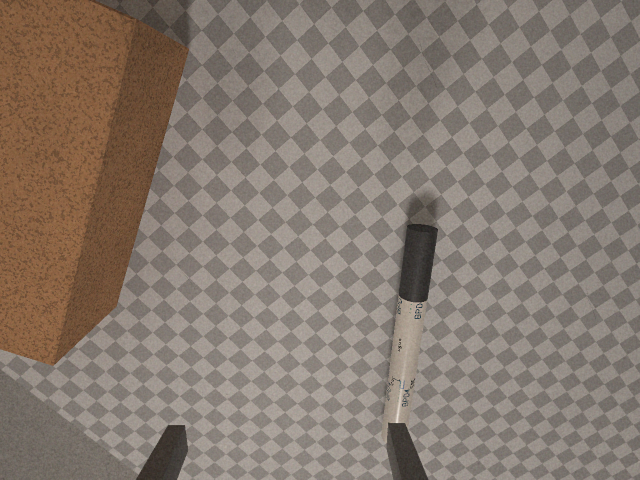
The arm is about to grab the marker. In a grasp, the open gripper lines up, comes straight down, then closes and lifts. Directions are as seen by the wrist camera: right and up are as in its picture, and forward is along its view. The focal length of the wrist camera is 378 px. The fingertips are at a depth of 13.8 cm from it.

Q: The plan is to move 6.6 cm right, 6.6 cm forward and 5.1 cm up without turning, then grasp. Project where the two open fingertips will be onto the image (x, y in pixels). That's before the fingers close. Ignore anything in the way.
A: (352, 279) and (487, 279)

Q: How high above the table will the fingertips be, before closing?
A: 1.4 cm

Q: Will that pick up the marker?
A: No
